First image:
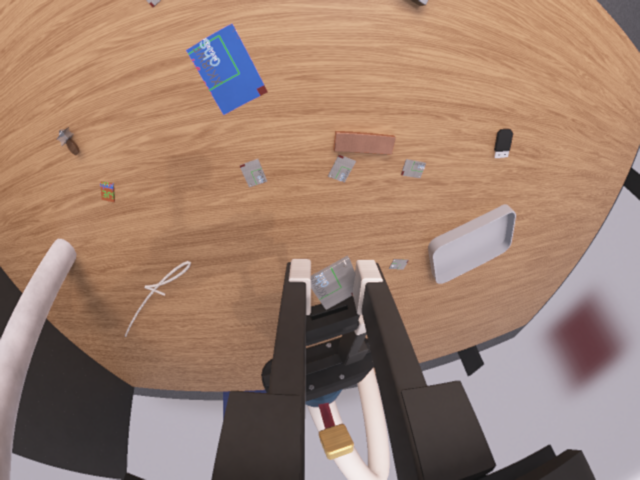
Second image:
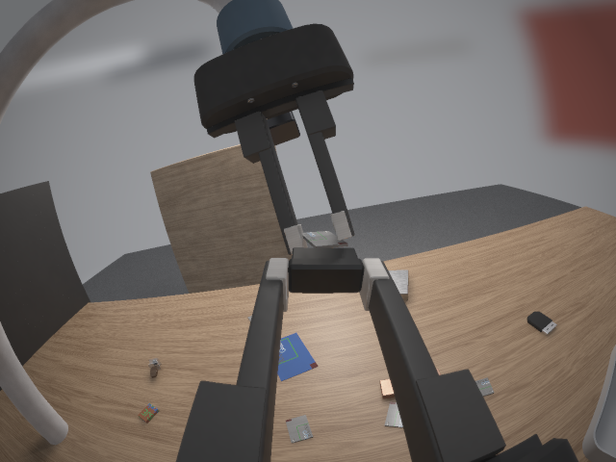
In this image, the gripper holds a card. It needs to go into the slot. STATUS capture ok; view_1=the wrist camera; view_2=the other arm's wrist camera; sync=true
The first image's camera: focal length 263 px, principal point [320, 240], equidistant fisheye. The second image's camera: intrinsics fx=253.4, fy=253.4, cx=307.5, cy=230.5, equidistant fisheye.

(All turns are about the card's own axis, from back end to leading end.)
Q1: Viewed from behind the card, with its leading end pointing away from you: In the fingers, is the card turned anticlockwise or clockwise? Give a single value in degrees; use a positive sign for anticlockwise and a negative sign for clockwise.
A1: 22
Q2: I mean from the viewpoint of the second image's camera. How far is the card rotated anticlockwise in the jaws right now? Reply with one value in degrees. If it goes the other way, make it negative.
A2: -22
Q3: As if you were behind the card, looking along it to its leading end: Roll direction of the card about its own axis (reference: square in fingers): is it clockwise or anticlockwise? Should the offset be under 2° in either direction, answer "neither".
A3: anticlockwise
